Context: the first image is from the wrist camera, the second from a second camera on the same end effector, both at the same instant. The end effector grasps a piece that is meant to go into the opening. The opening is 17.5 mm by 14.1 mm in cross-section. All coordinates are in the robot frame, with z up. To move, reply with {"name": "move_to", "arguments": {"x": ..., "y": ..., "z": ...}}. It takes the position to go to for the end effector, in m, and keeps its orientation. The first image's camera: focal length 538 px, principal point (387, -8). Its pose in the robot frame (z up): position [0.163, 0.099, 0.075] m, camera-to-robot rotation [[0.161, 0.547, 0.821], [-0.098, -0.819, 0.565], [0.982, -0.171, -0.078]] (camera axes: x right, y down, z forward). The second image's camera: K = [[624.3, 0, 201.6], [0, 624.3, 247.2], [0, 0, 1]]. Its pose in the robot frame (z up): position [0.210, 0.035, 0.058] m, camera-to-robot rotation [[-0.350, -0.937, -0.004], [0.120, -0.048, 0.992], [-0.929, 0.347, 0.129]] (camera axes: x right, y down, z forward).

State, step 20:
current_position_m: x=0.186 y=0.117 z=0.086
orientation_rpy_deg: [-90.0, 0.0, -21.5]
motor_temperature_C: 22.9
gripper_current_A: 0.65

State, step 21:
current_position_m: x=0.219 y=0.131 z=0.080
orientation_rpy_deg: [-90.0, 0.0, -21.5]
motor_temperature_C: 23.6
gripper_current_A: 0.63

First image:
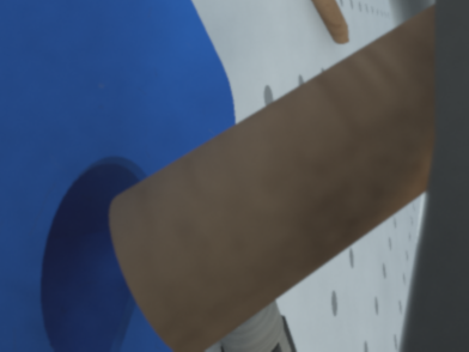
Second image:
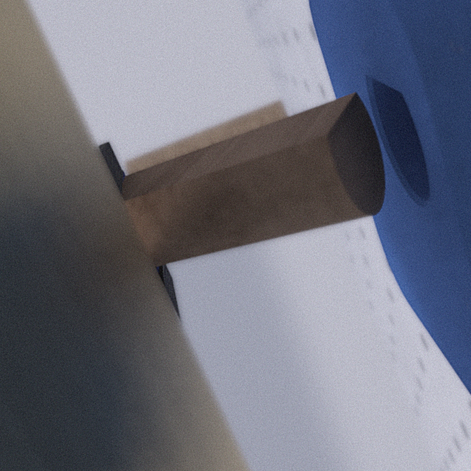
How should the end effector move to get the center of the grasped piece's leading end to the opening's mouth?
{"name": "move_to", "arguments": {"x": 0.219, "y": 0.133, "z": 0.075}}
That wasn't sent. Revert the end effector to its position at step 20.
{"name": "move_to", "arguments": {"x": 0.186, "y": 0.117, "z": 0.086}}
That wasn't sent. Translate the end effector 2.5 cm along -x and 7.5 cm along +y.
{"name": "move_to", "arguments": {"x": 0.194, "y": 0.206, "z": 0.080}}
